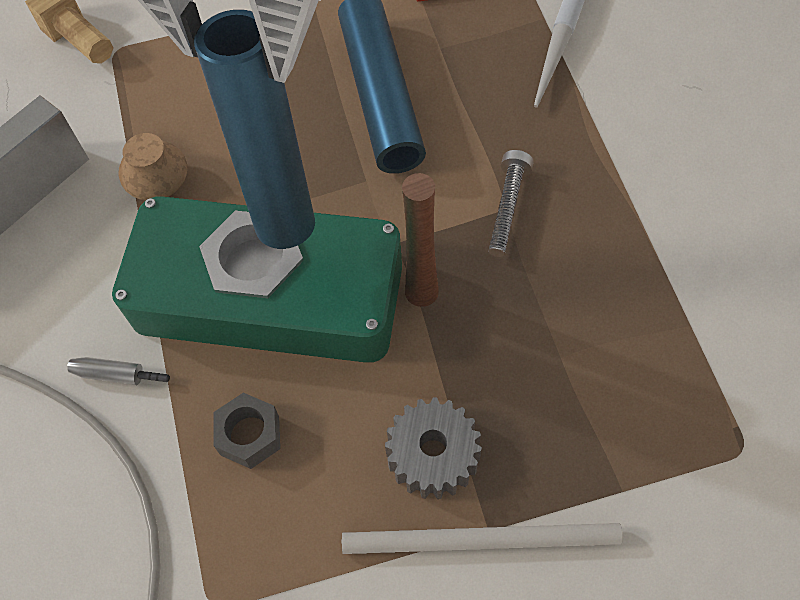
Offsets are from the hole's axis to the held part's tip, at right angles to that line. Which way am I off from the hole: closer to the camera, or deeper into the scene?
Closer to the camera.
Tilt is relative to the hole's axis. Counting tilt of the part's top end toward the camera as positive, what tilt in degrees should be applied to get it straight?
5°
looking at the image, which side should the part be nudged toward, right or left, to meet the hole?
left
